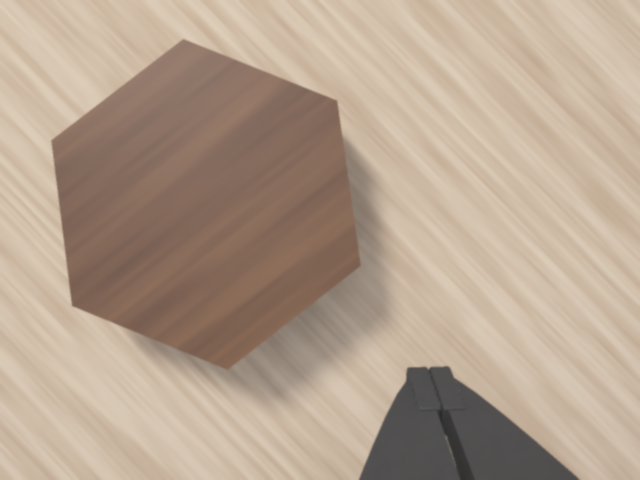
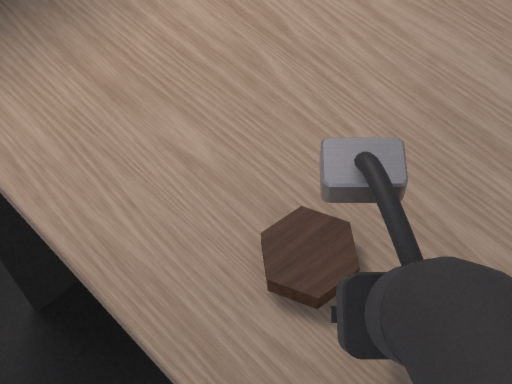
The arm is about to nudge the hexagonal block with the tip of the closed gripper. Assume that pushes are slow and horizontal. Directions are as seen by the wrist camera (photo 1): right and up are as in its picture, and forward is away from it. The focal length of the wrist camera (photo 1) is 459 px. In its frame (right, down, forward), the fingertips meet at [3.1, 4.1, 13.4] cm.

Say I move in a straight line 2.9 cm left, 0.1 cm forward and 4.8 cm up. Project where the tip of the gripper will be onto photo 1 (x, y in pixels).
[326, 215]

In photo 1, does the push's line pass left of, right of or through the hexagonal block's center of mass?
Right of it

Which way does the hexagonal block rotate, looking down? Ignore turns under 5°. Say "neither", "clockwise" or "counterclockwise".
counterclockwise

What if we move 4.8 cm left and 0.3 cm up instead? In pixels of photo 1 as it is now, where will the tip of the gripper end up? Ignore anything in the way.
[261, 369]
